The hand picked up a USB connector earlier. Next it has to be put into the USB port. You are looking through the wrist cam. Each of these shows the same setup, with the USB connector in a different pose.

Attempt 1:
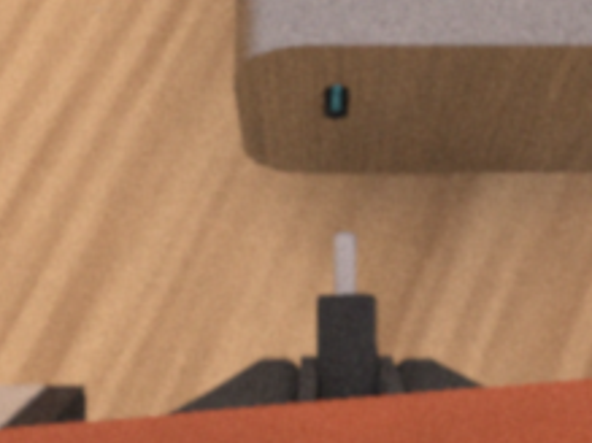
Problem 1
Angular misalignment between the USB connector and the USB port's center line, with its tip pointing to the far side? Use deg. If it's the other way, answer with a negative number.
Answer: -3
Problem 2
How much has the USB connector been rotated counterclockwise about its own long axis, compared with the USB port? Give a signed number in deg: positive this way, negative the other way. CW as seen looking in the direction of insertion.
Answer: 0
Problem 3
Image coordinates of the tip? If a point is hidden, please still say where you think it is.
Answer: (343, 243)

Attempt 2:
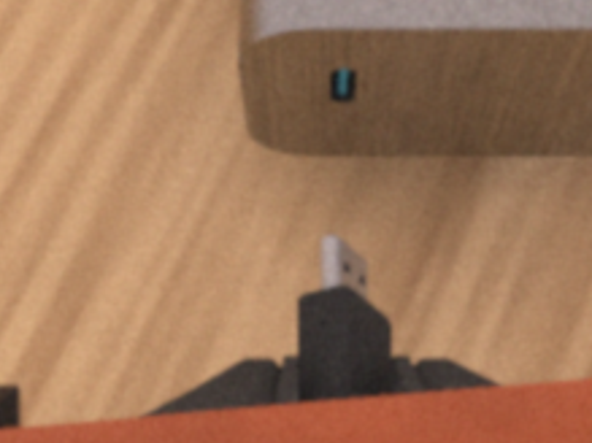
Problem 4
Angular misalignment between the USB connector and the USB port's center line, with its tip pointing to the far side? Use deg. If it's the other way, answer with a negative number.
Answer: +10
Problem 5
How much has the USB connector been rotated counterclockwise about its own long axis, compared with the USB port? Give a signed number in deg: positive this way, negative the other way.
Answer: +30
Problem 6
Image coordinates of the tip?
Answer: (343, 250)

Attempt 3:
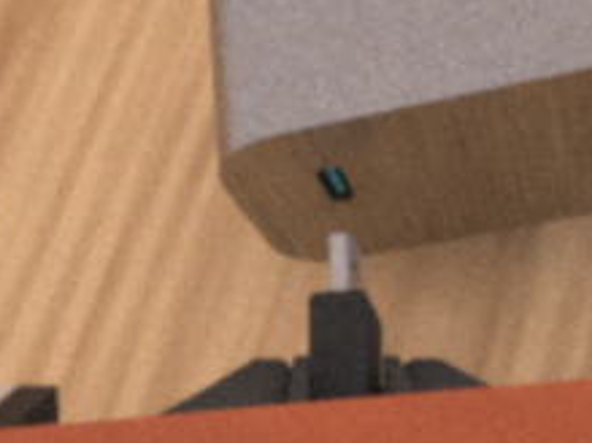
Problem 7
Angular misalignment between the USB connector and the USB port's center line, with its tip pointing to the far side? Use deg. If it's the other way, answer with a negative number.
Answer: -3
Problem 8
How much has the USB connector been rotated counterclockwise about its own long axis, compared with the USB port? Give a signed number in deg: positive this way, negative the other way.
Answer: -3
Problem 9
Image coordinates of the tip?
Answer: (345, 245)

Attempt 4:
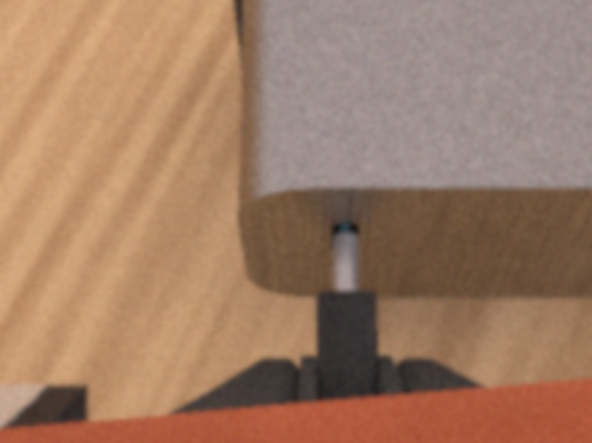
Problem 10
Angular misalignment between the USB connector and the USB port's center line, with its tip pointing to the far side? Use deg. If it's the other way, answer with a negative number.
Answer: 0
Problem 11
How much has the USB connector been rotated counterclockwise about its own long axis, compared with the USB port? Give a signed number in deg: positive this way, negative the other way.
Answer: 0
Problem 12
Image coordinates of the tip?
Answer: (345, 245)

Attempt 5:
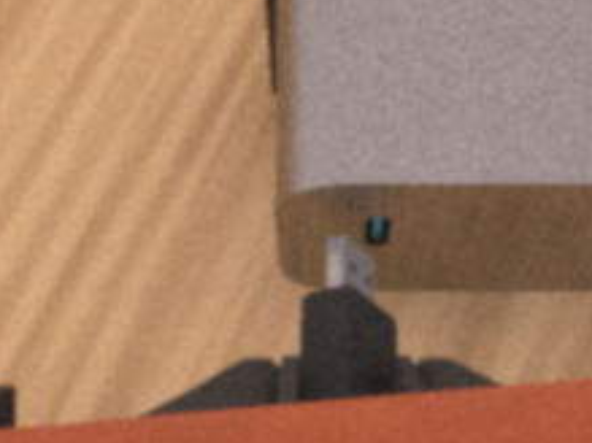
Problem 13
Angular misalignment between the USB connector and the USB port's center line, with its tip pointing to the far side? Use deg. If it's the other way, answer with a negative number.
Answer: +6
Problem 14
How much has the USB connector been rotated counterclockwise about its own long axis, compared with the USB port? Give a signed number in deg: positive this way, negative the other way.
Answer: +31
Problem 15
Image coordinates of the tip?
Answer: (351, 249)

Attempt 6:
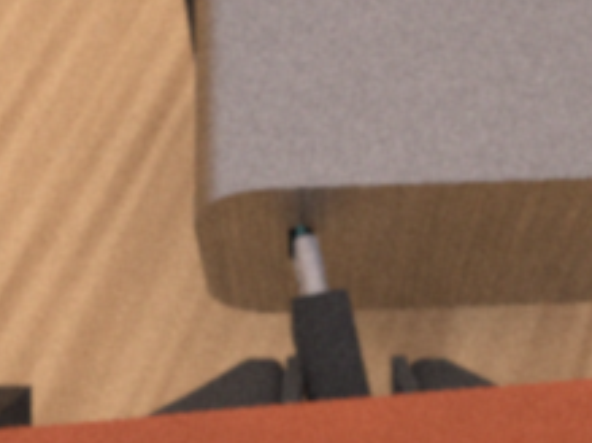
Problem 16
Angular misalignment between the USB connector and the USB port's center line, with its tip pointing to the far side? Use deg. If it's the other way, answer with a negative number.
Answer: -4
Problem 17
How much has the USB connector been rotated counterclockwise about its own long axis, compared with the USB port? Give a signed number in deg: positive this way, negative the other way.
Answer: 0
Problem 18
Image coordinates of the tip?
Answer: (304, 248)

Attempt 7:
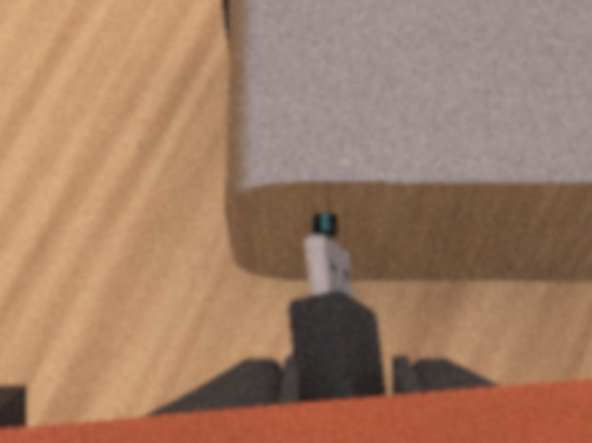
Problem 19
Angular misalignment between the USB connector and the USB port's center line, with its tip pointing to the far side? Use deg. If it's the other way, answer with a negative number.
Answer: 0
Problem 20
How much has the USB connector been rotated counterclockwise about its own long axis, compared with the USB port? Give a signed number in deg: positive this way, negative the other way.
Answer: +25
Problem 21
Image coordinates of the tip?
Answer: (326, 245)

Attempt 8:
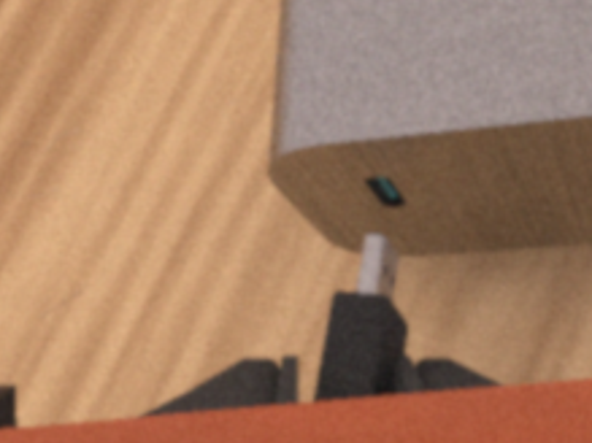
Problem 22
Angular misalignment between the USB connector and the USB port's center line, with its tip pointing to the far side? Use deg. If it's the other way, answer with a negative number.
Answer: -2
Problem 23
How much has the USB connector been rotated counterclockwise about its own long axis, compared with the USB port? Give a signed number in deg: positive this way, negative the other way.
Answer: -4
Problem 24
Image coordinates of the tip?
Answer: (383, 246)
